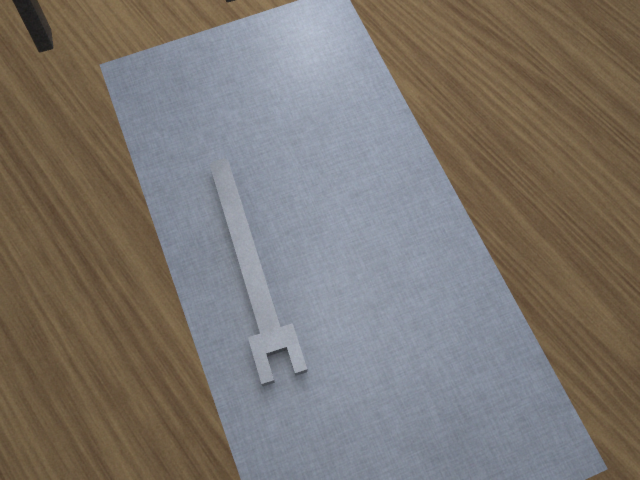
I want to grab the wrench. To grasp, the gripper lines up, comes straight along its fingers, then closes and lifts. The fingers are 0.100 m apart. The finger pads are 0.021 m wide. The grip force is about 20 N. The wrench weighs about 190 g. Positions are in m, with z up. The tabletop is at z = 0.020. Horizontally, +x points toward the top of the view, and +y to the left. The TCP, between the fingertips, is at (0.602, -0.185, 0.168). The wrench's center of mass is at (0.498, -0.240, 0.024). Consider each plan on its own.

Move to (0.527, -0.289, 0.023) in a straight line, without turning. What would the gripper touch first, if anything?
The wrench

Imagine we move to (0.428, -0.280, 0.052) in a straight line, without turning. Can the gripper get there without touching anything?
Yes.

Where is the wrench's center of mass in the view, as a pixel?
(252, 273)

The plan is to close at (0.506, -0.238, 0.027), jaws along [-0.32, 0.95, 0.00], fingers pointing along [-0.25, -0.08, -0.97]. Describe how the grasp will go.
It's held firmly, and lifts cleanly.

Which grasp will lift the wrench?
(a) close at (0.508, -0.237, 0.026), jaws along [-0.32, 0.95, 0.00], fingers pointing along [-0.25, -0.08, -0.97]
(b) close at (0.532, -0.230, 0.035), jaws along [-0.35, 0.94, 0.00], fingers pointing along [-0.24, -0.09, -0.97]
(a)

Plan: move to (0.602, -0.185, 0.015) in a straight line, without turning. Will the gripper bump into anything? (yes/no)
yes

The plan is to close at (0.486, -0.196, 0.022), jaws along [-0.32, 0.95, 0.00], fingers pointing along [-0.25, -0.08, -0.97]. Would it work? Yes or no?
No

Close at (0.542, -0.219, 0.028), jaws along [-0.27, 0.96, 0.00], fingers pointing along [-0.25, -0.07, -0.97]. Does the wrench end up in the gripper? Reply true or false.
true
